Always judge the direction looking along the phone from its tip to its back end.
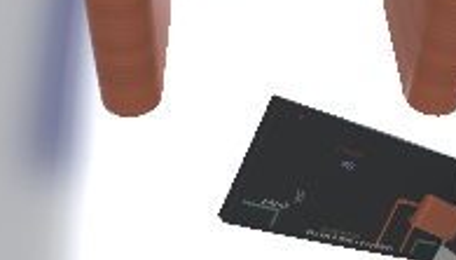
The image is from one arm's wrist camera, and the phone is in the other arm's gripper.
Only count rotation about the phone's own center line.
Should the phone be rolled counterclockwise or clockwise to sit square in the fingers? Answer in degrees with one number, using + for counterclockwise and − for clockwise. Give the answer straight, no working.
-0.6
